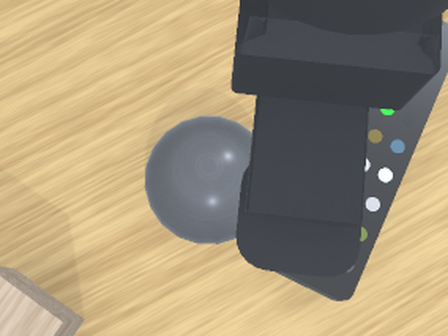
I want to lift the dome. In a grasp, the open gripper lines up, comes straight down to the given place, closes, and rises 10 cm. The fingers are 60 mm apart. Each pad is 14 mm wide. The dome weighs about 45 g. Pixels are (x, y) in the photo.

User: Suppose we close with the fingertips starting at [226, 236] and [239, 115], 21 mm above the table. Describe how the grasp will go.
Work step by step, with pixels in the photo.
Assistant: Way in: clear.
The fingers overlap it by 12 mm from their tips.
They meet a corner or a slope.
That's too steep for friction to hold.
Answer: It slips out of the fingers as they lift.
